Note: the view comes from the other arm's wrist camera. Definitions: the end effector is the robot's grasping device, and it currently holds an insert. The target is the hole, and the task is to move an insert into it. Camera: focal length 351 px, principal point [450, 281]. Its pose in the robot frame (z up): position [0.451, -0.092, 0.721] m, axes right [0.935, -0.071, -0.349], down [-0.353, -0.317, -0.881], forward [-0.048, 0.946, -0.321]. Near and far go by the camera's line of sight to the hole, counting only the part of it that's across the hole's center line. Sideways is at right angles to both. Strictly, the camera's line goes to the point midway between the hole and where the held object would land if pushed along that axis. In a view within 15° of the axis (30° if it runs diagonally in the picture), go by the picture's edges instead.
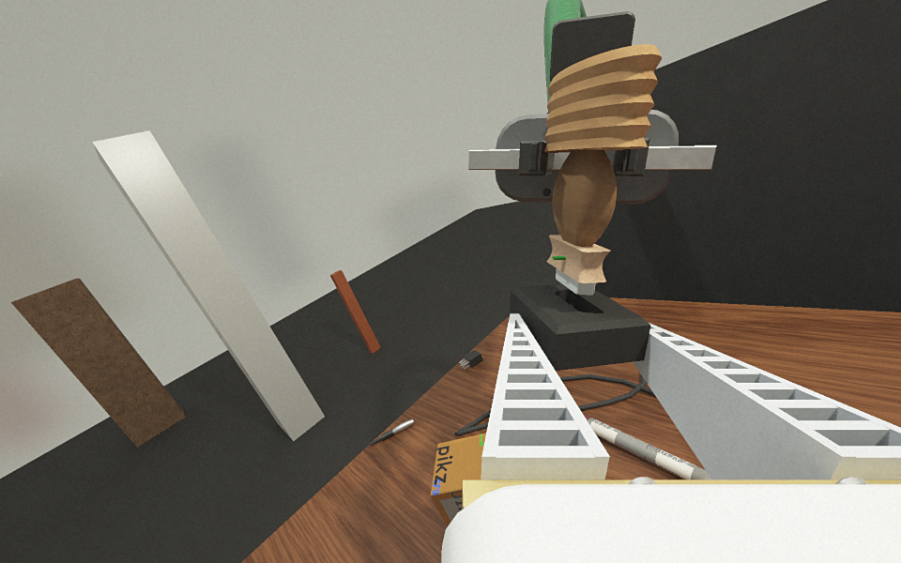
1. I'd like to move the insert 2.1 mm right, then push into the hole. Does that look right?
No. Roll the insert 2° counterclockwise, as seen from its tail end. Then make that move, and slide it straight in.

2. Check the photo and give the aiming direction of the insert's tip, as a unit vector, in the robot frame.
[-0.34, 0.00, -0.94]

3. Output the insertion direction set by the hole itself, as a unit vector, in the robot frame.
[-0.34, 0.00, -0.94]

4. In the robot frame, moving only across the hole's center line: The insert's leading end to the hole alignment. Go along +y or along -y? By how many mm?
0.7 mm -y
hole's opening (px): [576, 300]
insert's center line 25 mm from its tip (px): [579, 220]
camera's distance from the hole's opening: 14.4 cm
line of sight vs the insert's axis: 72°
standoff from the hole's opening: 6.0 mm
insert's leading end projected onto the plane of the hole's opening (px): [570, 300]
